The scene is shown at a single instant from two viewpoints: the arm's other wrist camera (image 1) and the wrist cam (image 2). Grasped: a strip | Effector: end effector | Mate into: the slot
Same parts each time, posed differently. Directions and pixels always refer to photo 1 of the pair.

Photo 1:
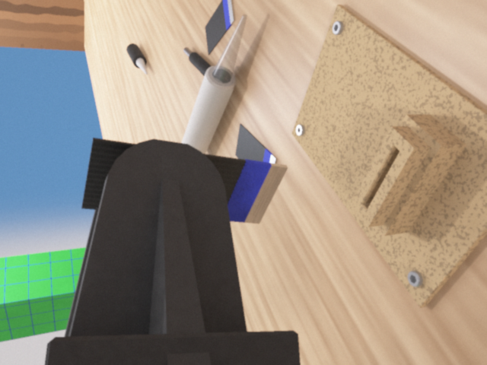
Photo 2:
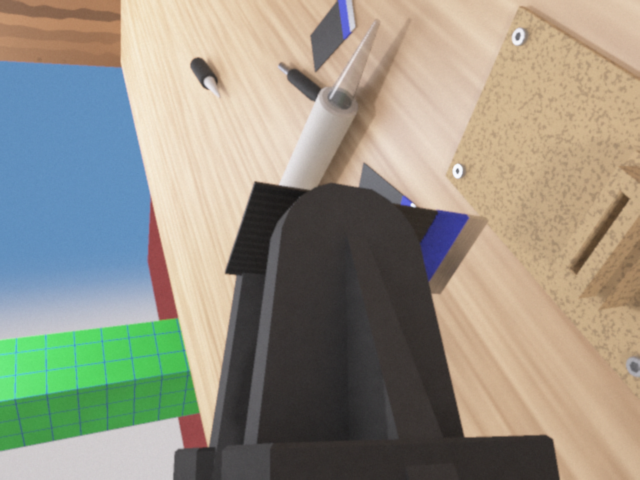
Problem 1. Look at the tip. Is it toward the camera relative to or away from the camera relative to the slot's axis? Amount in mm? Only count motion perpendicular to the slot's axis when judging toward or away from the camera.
away, 5.6 mm
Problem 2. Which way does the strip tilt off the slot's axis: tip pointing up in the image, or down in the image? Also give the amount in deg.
down, 10°
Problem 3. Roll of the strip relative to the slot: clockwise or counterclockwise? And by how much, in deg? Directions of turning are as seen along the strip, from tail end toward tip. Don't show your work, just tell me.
0°
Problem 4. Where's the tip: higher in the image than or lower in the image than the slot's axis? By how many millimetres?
lower, 1.8 mm

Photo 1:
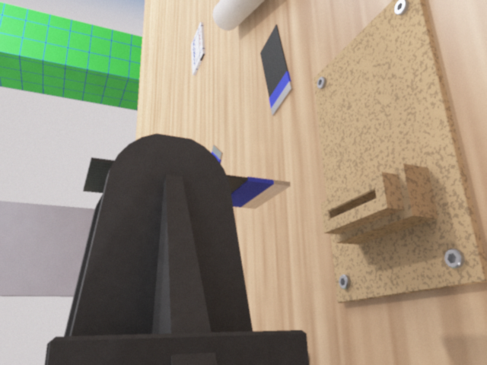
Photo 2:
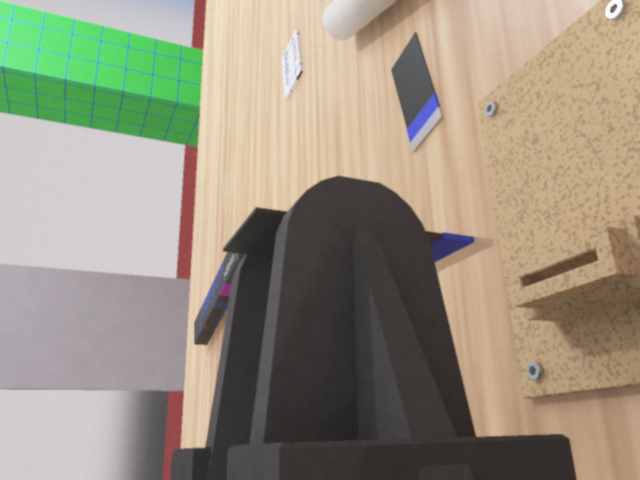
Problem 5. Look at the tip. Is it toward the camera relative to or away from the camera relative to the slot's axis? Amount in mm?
0.0 mm
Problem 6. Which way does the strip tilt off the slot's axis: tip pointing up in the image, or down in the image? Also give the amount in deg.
0°
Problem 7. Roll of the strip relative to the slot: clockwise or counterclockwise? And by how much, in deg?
0°
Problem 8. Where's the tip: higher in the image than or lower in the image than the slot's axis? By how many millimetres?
0.0 mm

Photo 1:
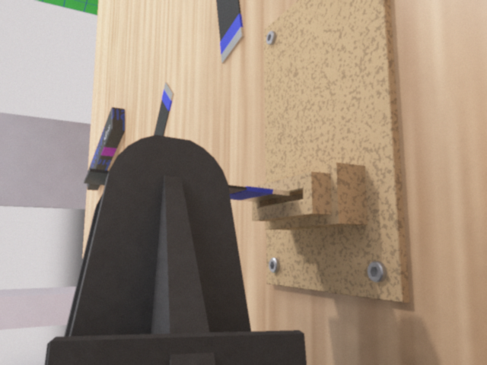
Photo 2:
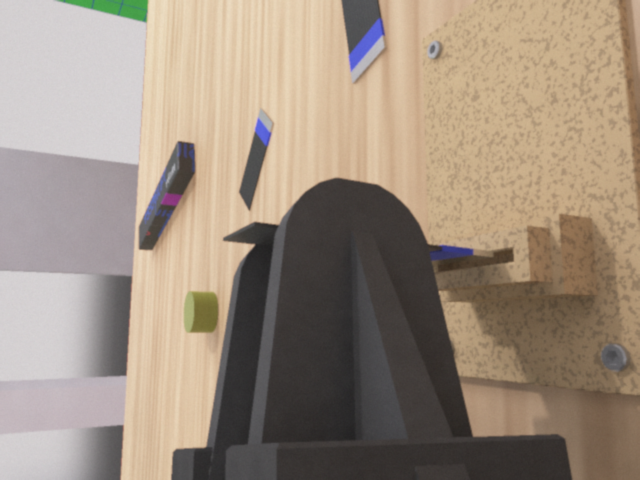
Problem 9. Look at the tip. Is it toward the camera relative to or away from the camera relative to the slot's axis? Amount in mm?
away, 2.2 mm
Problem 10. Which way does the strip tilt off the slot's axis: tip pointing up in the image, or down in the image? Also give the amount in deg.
down, 2°
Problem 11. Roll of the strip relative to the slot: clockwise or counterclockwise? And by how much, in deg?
clockwise, 1°
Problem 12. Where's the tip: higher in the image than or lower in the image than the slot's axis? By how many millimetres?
higher, 0.3 mm
